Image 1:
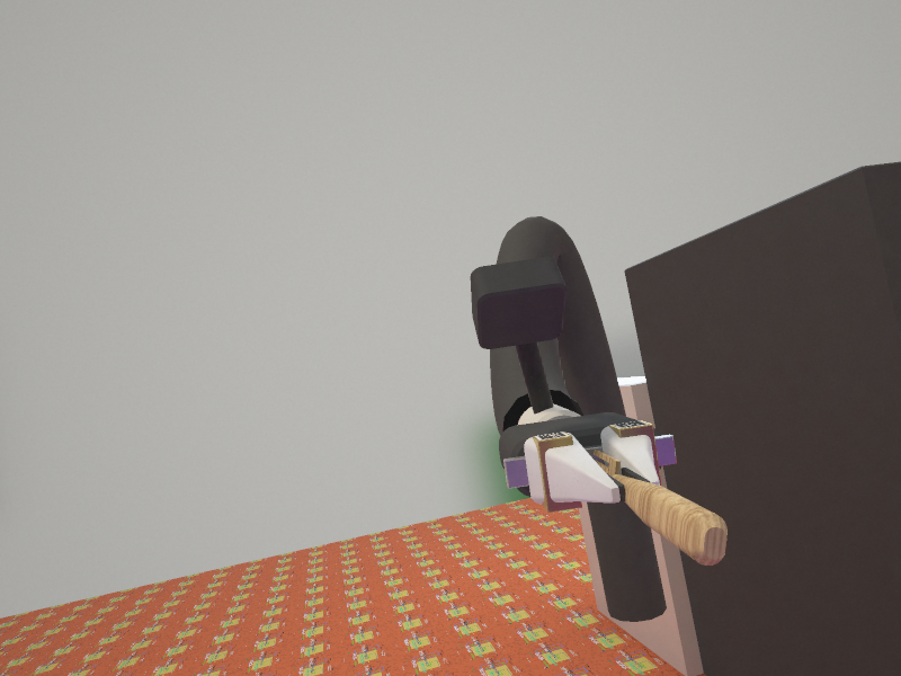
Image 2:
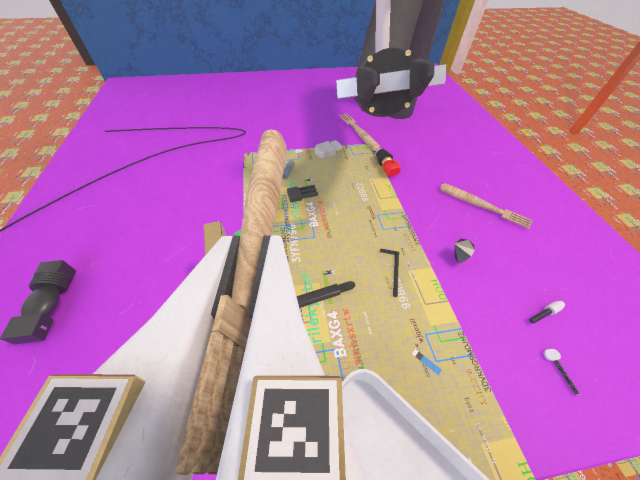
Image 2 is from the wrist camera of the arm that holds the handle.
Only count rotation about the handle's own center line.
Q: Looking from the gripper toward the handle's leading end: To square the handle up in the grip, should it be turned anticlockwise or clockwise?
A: clockwise

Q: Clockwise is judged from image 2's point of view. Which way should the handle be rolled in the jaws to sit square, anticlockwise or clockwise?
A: clockwise
